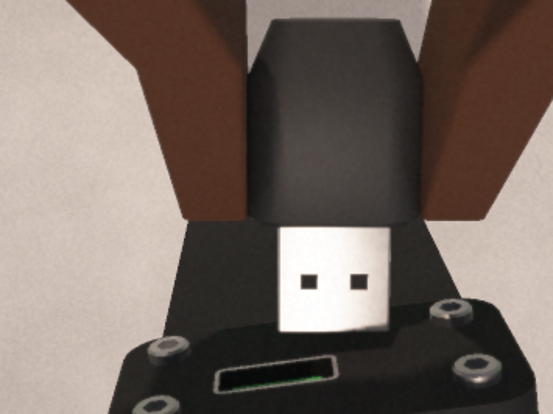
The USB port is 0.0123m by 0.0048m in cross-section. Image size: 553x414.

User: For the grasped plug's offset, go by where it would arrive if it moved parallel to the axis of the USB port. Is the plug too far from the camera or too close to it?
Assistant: Too far from the camera, by 3.8 mm.
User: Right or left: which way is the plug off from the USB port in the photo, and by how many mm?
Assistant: Right, 6.7 mm
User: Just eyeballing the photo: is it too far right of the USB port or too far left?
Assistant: It's too far right.
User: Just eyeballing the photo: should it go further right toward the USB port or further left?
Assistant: It should go further left.
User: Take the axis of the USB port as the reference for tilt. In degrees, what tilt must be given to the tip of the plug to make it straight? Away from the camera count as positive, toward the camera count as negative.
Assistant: +4°
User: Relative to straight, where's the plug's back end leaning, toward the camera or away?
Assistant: It's leaning away from the camera.
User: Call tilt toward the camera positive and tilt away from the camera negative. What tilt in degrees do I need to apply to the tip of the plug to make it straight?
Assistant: -4°
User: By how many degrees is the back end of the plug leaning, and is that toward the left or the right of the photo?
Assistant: 8°, toward the right.
